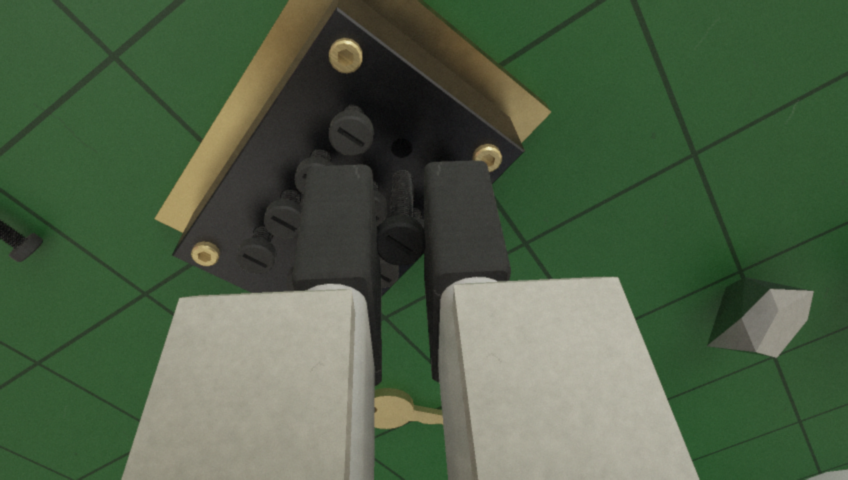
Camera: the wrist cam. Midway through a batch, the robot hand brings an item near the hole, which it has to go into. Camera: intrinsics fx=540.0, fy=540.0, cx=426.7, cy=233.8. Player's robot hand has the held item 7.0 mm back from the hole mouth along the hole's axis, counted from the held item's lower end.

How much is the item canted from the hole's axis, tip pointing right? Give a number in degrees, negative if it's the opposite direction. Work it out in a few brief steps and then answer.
Tip at (402,179)
20 mm back along its center line: (400,233)
If it were straight, that would be at (406,244)
The difference has a component of 4.7 px left
At about 6.41 px/mm, that's 4.7 / 6.41 = 0.7 mm
Its rear end leans asin(0.7 / 20) = 2° that way, so its tip points right
=> +2

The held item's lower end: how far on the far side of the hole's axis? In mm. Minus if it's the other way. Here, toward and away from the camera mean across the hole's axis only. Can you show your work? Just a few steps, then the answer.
Tip at (402,179), hole at (401,148)
Gap along the axis ≈ 7.0 mm
Pushed straight in, it lands at (401,161)
Its miss has a component of 13.0 px away from the camera
Scale that way ≈ 4.55 px/mm
Offset = 13.0 / 4.55 = 2.9 mm
=> +2.9

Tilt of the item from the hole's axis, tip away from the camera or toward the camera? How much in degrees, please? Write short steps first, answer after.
If it were straight, the item would be seen about 31° from end-on
It's seen about 25° from end-on
Its rear end leans 31 - 25 = 6° toward the camera, so its tip points away from the camera
=> 6° away
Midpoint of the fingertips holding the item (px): (400,227)
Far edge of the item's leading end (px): (403,188)
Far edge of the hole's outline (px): (402,157)
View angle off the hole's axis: 28°
